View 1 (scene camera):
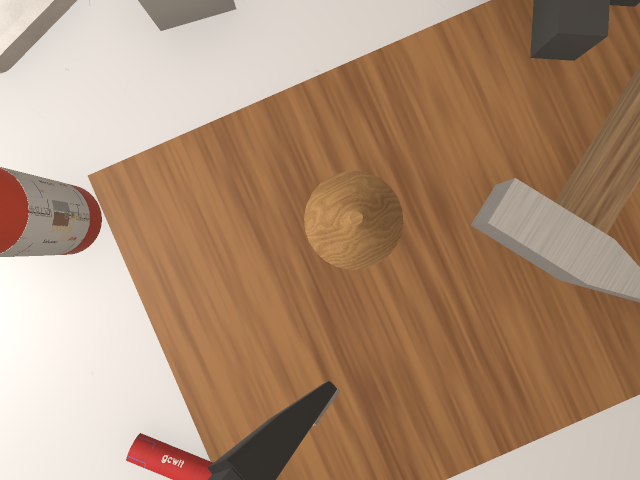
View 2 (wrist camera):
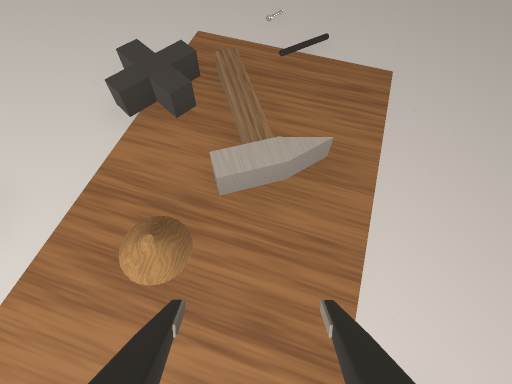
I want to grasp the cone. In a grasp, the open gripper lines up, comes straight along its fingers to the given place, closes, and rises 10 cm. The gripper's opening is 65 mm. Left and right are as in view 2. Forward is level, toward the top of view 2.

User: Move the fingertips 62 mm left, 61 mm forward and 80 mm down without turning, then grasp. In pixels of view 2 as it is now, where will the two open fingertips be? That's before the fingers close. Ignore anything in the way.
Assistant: (135, 245) and (216, 245)

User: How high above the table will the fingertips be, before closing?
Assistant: 9 mm

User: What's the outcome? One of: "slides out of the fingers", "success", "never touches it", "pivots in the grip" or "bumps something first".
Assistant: bumps something first
